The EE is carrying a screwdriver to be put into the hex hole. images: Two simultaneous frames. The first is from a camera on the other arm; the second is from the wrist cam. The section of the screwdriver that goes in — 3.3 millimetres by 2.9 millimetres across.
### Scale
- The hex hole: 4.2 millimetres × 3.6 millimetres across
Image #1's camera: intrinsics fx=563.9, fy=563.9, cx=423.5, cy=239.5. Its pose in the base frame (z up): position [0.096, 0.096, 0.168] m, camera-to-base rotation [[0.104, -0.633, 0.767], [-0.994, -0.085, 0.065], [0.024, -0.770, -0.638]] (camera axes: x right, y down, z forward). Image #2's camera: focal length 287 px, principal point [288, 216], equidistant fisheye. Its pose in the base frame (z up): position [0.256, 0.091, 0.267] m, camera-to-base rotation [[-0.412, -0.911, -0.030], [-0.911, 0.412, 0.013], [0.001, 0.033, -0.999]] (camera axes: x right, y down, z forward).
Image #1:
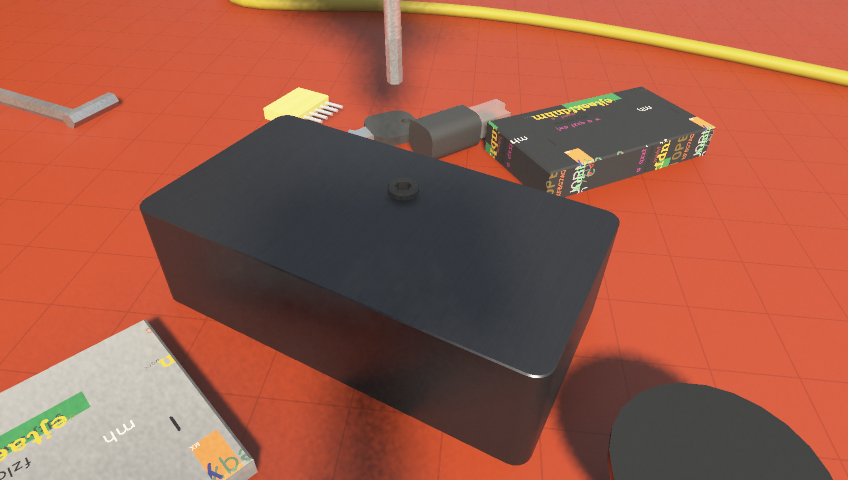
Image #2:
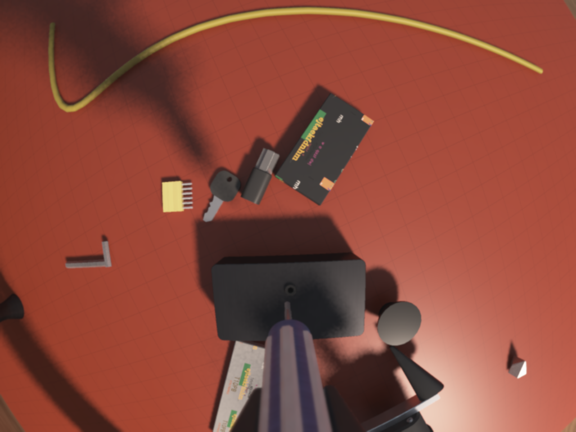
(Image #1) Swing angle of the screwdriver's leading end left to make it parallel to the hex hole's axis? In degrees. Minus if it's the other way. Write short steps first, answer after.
Leading end at [394, 81]
10 mm back along its center line: [393, 36]
If it were straight, that would be at [394, 34]
The difference has a component of 1.2 px left
At about 5.04 px/mm, that's 1.2 / 5.04 = 0.2 mm
Its rear end leans asin(0.2 / 10) = 1° that way, so its leading end points right
Answer: 1
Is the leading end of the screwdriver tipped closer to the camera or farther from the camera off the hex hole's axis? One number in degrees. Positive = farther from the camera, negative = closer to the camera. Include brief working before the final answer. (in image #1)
Leading end at [394, 81]
10 mm back along its center line: [393, 36]
If it were straight, that would be at [394, 34]
The difference has a component of 1.6 px closer to the camera
At about 1.81 px/mm, that's 1.6 / 1.81 = 0.9 mm
Its rear end leans asin(0.9 / 10) = 5° that way, so its leading end points farther from the camera
Answer: 5
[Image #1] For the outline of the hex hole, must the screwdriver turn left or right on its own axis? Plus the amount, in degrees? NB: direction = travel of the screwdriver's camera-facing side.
Unclear from this view: somewhere between 22° left and 8° right. I'd look again from closer, or from another side.
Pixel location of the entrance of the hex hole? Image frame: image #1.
[403, 185]
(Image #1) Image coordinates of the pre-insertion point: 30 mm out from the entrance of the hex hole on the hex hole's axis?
[403, 63]
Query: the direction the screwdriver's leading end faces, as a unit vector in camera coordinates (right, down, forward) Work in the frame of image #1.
[0.00, 0.71, 0.70]
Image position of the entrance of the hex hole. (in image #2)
[290, 290]
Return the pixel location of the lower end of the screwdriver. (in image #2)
[287, 303]
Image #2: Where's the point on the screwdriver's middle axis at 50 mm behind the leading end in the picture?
[290, 356]
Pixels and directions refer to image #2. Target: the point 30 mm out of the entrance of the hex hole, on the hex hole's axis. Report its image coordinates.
[291, 306]
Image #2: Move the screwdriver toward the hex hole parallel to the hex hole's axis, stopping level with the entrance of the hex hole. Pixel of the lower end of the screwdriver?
[287, 290]
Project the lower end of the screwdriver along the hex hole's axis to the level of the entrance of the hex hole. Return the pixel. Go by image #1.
[395, 183]
